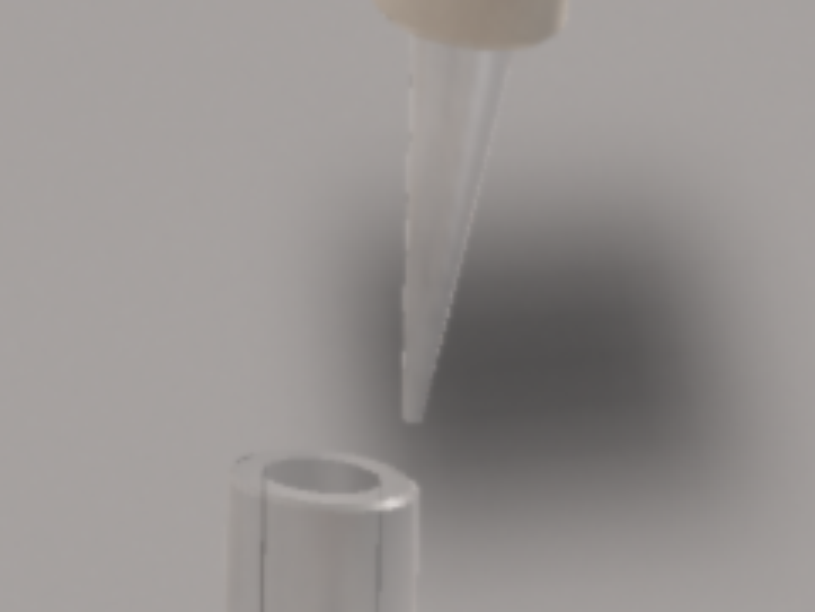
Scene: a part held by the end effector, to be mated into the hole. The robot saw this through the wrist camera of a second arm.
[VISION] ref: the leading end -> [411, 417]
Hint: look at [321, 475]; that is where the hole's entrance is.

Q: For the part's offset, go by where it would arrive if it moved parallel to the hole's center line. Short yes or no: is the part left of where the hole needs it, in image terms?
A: No

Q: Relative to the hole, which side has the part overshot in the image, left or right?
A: Right

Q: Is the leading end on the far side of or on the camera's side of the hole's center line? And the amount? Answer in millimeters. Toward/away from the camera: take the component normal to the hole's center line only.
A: Far side, 17 mm

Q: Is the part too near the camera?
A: No

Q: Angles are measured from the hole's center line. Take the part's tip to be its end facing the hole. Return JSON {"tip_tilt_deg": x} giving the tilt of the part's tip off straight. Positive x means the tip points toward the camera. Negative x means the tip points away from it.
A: {"tip_tilt_deg": -19.2}

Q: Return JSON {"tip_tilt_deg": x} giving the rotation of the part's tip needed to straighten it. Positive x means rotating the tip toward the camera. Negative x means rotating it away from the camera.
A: {"tip_tilt_deg": 19.2}

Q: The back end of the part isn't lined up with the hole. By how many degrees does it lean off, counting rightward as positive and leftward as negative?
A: +5.6°

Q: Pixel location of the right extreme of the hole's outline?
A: [380, 481]

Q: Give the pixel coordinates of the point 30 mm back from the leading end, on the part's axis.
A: [457, 79]

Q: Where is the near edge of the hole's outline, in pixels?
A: [319, 492]

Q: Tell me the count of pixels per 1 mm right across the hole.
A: 14.0

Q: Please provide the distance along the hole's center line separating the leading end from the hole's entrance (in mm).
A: 0 mm

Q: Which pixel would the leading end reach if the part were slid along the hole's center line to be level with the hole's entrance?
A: [411, 422]
